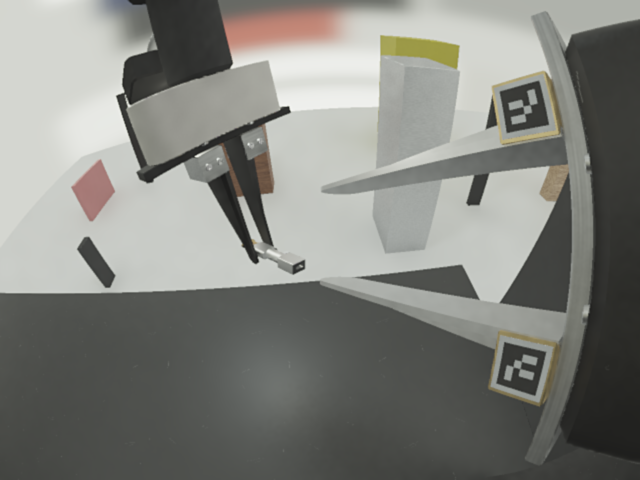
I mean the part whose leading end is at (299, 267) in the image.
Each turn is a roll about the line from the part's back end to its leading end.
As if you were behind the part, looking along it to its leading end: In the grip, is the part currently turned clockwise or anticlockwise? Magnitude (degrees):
Anticlockwise, 18.4°

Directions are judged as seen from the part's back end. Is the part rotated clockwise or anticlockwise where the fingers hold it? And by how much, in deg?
Anticlockwise, 18.4°
